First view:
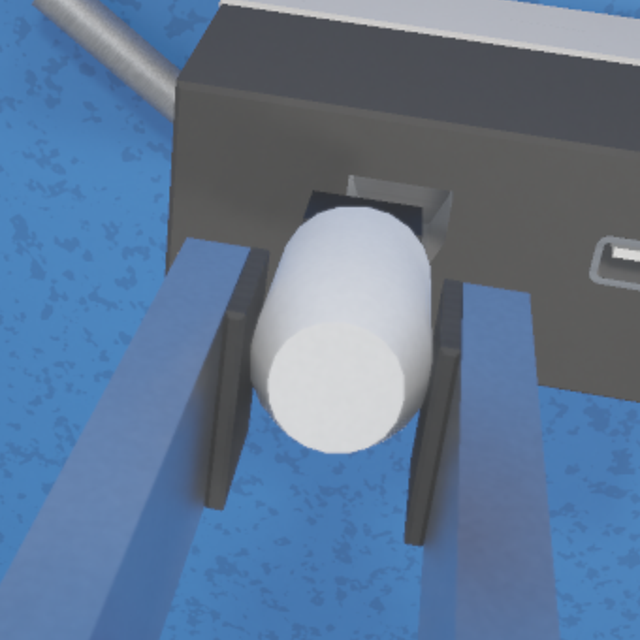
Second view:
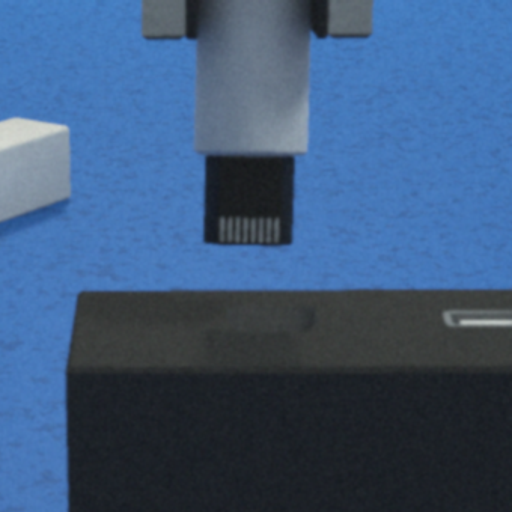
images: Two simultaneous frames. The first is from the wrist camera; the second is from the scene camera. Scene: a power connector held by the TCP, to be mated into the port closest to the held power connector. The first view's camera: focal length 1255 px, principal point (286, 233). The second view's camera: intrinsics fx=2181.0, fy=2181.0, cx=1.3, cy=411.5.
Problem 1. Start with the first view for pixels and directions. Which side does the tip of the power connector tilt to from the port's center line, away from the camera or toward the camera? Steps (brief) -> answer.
Tip at (360, 247)
30 mm back along its center line: (345, 334)
If it were straight, that would be at (328, 398)
The difference has a component of 60.5 px toward the camera
At about 8.27 px/mm, that's 60.5 / 8.27 = 7.3 mm
Its tail end leans asin(7.3 / 30) = 14° that way, so its tip points away from the camera
So: Away
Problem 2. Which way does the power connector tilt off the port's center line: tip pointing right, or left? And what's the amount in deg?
Left, 1°
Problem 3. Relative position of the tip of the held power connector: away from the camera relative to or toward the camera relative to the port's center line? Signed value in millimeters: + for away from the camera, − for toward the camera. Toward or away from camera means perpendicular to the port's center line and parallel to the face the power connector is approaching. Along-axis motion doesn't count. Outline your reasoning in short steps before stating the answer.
The first view: tip at (360, 247), port at (394, 225)
The second view: tip at (247, 243), port at (272, 319)
Let g be the gap along the axis, d the offset away from the first view's camera, and s the offset to the right in the first view
s ≈ -3.7 mm
In the first view it looks 3.2 mm out along the axis: 0.49 g + 0.87 d + 0.02 s = 3.2
In the second view it looks 11.2 mm out along the axis: 0.95 g - 0.32 d = 11.2
Solving: g = 11.0 mm, d = -2.4 mm
So: -2.4
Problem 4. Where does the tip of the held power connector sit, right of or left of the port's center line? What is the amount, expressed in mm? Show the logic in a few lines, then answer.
Tip at (360, 247), port at (394, 225)
Gap along the axis ≈ 11.0 mm
Pushed straight in, it lands at (369, 204)
Its miss has a component of 29.1 px left
Scale that way ≈ 7.86 px/mm
Offset = 29.1 / 7.86 = 3.7 mm
So: Left, 3.7 mm
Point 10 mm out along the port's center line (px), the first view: (387, 265)
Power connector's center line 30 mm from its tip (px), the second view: (253, 38)
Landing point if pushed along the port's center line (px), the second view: (247, 314)
